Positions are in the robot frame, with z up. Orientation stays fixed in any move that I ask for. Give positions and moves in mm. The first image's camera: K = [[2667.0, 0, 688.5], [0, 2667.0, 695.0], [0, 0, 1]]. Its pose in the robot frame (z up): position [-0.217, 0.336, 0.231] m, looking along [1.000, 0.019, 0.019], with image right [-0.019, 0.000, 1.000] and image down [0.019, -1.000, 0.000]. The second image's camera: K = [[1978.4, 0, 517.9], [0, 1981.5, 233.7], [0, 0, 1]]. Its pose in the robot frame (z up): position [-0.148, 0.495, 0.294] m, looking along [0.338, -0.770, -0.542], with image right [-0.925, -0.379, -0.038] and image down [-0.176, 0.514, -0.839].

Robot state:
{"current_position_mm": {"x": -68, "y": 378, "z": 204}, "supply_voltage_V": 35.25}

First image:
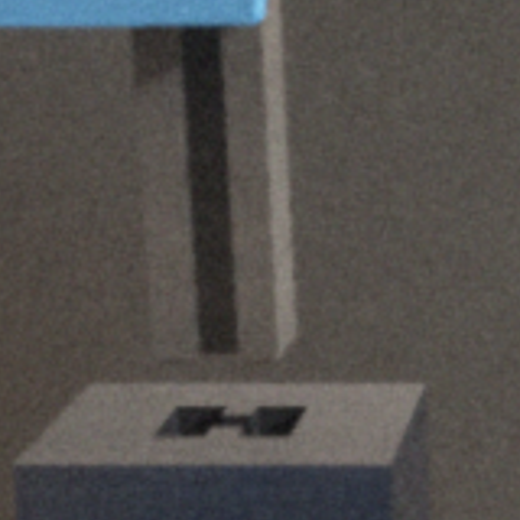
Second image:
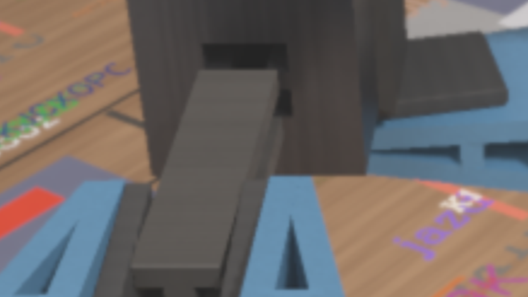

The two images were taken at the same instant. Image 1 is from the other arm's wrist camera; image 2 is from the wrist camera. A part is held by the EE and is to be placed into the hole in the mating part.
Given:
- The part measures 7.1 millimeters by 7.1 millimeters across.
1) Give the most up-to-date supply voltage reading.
35.25 V
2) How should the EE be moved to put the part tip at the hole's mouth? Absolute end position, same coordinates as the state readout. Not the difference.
{"x": -66, "y": 374, "z": 204}
